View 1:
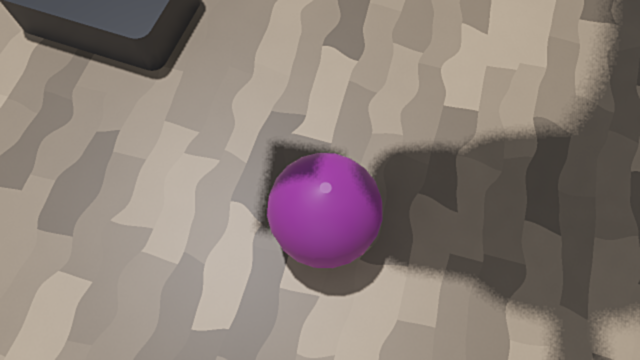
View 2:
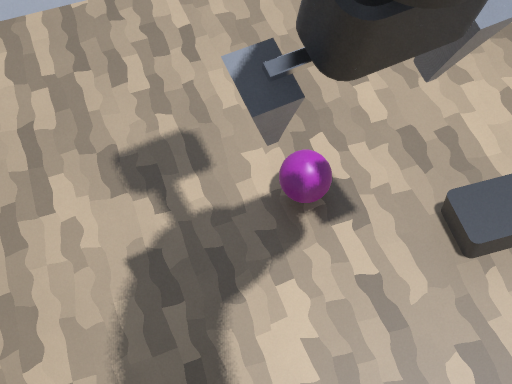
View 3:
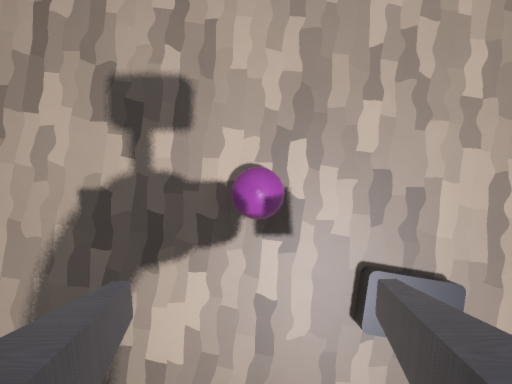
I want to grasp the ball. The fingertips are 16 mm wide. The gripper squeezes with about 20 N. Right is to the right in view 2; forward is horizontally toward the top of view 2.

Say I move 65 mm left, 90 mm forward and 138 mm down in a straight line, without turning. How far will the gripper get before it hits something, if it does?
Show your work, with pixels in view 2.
Path of the gripper's tip: (347, 100) to (244, 129)
Height above the table: 159 mm to 22 mm
Nothing is in the way.
Answer: All the way
